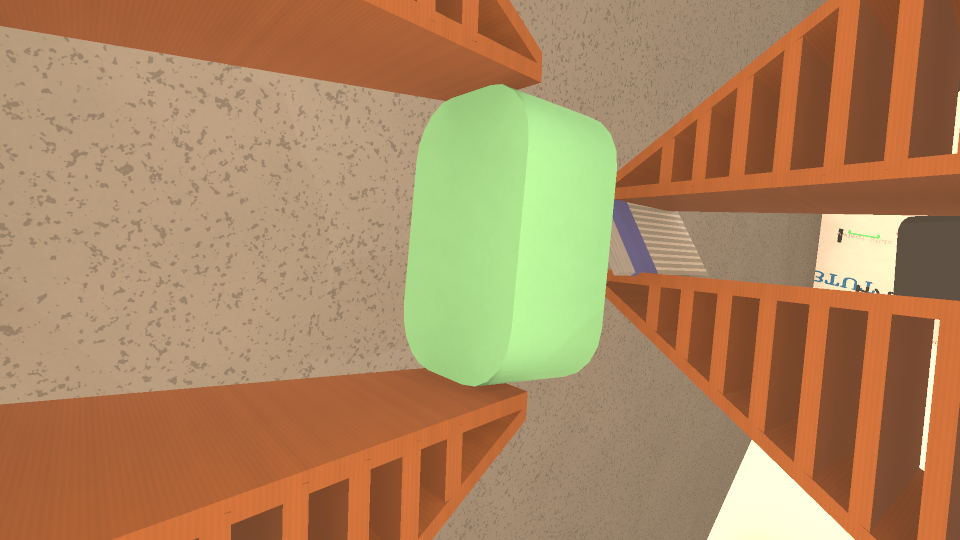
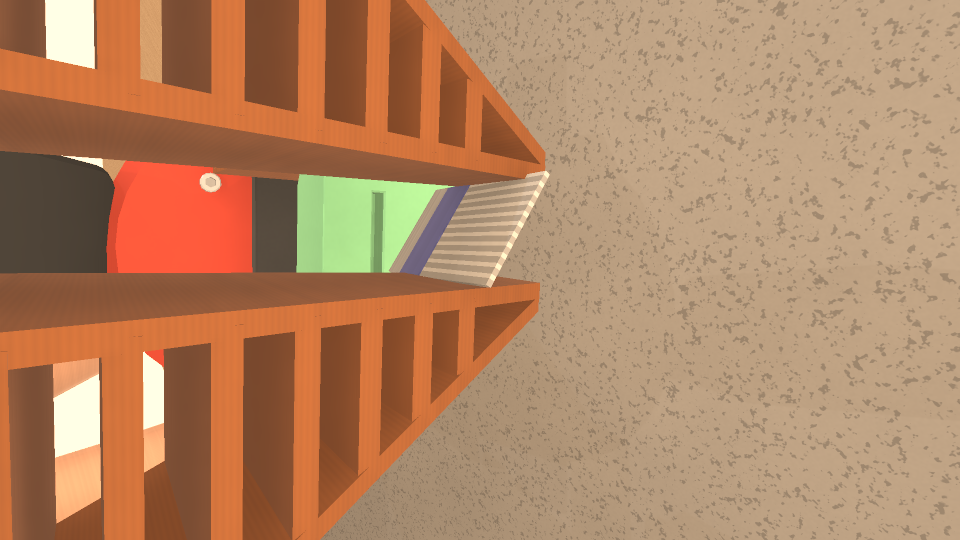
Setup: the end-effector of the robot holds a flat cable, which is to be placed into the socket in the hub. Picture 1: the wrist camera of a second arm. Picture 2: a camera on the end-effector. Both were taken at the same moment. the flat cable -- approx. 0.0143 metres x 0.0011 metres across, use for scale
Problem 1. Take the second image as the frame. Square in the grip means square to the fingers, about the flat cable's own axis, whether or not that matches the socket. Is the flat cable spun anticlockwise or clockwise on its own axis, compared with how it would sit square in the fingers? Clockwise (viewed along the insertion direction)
clockwise
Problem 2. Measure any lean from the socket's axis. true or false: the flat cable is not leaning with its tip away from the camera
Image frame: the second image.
false
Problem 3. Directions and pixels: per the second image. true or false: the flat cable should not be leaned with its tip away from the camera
true
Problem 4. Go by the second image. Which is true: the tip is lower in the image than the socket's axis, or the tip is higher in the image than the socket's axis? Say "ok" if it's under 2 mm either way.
ok
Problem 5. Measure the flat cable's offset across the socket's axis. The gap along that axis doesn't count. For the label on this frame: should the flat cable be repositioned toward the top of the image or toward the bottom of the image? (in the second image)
Bottom
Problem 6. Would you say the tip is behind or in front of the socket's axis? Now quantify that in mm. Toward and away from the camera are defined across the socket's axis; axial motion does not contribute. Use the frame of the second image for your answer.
1.5 mm behind
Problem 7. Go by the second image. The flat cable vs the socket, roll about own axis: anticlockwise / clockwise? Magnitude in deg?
31 deg clockwise
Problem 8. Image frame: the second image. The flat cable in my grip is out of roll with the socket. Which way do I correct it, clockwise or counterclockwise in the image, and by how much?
Counterclockwise, by 31°.
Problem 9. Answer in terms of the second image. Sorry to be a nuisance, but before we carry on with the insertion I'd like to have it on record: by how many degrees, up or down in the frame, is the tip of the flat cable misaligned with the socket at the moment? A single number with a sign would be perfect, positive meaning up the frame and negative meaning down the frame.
-2°
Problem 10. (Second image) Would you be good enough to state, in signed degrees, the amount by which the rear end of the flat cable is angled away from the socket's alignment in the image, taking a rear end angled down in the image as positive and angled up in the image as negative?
-2°
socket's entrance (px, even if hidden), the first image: (560, 236)
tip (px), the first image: (600, 233)
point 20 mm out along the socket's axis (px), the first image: (642, 248)
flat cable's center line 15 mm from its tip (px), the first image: (656, 239)
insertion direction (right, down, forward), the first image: [-0.78, -0.06, -0.62]
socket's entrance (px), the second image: (377, 238)
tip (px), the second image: (415, 231)
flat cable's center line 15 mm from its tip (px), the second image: (466, 229)
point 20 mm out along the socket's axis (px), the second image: (435, 243)
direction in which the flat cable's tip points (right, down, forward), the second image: [-0.53, -0.04, 0.84]
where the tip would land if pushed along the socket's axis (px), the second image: (387, 230)
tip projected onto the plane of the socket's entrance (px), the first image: (553, 226)
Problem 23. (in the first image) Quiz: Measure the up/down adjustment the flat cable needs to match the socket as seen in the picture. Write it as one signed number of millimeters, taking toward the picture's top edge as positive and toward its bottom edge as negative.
-1.3 mm
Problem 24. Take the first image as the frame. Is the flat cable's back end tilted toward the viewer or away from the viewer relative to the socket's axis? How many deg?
1 deg toward
